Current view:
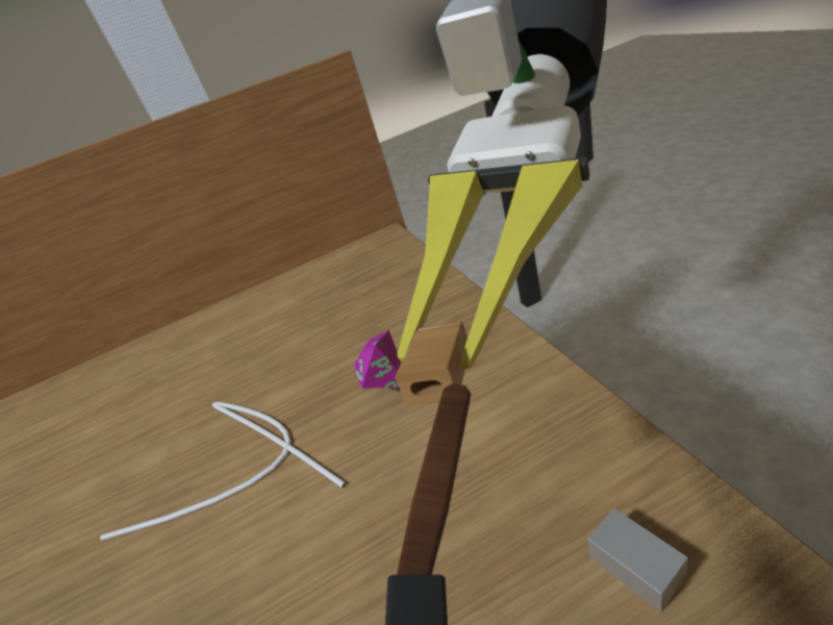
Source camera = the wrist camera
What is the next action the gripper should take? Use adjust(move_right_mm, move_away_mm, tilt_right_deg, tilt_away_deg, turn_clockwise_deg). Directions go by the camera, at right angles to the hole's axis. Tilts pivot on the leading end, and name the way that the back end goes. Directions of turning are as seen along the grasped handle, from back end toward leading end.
adjust(-12.0, 6.7, -1, -1, -18)

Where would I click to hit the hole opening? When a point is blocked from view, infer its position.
(426, 388)

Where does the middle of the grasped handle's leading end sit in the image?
(458, 386)

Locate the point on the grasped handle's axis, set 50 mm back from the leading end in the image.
(434, 487)

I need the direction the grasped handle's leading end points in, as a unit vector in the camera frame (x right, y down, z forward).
[0.22, -0.49, 0.84]

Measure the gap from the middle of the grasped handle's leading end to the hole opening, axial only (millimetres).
1.4 mm

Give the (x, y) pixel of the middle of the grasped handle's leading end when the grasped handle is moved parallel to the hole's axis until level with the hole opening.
(458, 384)
